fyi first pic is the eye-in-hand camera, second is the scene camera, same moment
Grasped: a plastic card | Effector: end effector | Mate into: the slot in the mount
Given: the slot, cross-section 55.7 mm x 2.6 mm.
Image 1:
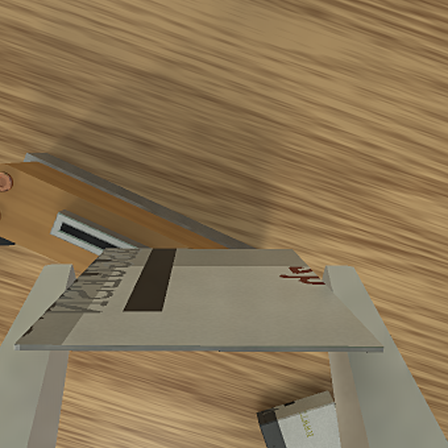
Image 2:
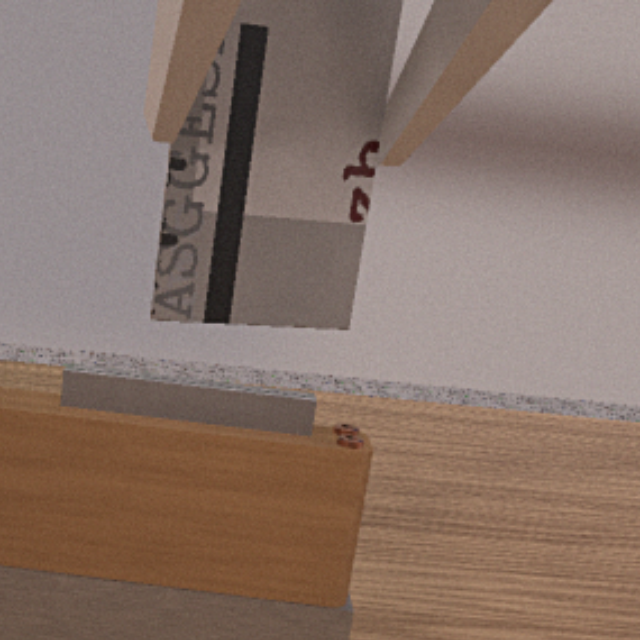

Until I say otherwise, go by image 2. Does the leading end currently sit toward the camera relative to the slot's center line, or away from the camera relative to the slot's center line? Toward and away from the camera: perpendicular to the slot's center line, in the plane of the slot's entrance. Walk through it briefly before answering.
Image 2: leading end at [252, 325], slot at [190, 380]
Image 1: leading end at [199, 250], slot at [143, 263]
Let g be the gap along the axis, d the offset away from image 2's camera, and s the offset to the right in image 2
s ≈ 13.1 mm
In image 2 it looks 15.3 mm out along the axis: 0.98 g + 0.2 d = 15.3
In image 1 it looks -10.6 mm out along the axis: 0.21 g - 0.98 d - 0.03 s = -10.6
Solving: g = 12.9 mm, d = 13.2 mm
Answer: away
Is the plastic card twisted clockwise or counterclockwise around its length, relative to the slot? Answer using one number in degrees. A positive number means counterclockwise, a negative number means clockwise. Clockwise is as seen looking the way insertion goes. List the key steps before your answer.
Across its leading end, its midline runs from [155, 320] to [343, 329]
Matched to the slot, that would run from [149, 312] to [356, 337]
So it's rolled about 24° counterclockwise
Answer: +24
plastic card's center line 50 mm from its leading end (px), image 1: [198, 290]
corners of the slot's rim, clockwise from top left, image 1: [62, 222], [224, 295], [221, 302], [59, 230]
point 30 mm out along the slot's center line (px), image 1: [132, 284]
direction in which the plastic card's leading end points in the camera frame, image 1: [0.00, -0.23, 0.97]
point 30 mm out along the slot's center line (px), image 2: [206, 253]
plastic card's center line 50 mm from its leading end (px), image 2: [282, 111]
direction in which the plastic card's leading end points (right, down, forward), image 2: [-0.11, 0.94, 0.32]
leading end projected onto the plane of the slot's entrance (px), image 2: [245, 376]
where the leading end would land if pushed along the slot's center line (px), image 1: [199, 243]
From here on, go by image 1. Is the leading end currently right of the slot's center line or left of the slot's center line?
right
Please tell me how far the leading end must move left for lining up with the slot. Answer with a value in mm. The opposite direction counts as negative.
+17.6
